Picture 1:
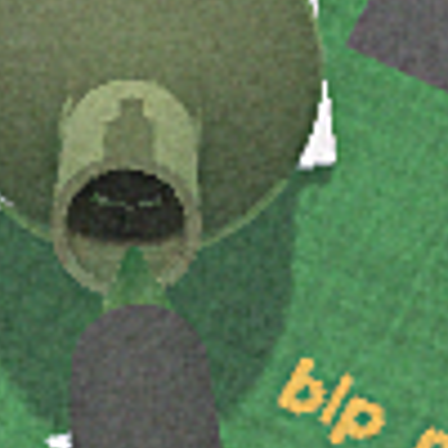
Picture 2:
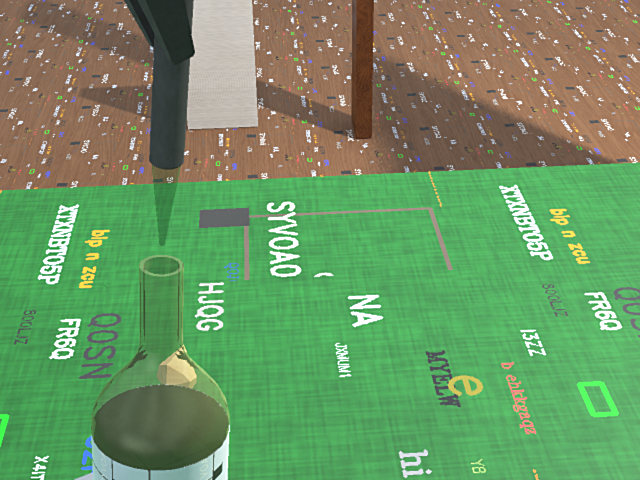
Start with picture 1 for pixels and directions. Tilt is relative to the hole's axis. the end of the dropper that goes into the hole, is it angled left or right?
left
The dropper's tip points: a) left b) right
a
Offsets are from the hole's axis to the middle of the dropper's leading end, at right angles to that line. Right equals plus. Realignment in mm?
-0.7 mm
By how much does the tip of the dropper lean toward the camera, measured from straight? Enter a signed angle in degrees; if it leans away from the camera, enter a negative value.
-2°
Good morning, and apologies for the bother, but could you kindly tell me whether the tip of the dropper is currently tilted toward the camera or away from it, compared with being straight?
Away
